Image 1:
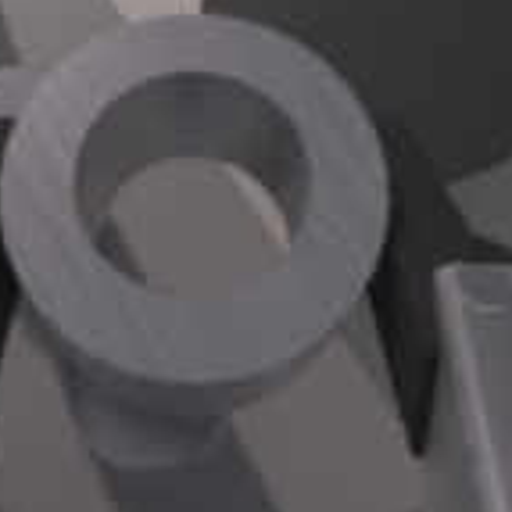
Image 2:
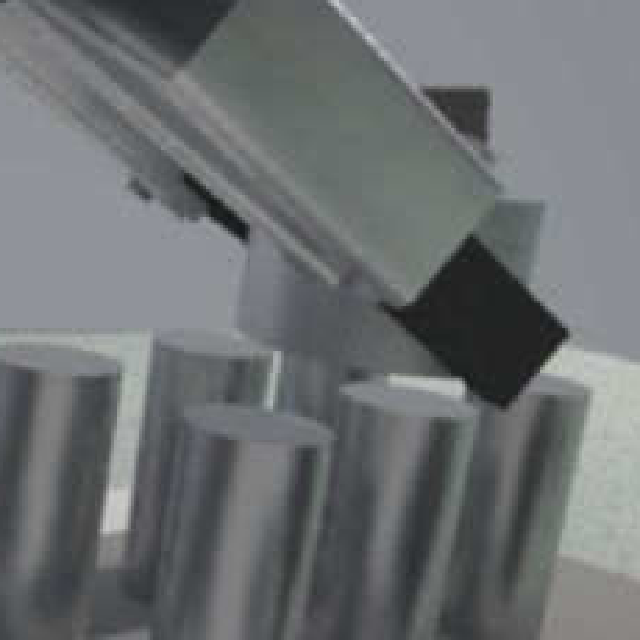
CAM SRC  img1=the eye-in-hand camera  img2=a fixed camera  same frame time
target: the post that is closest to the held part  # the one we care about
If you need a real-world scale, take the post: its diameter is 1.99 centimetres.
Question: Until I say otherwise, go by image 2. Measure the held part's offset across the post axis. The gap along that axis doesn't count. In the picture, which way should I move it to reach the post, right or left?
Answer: left
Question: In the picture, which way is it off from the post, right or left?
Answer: right
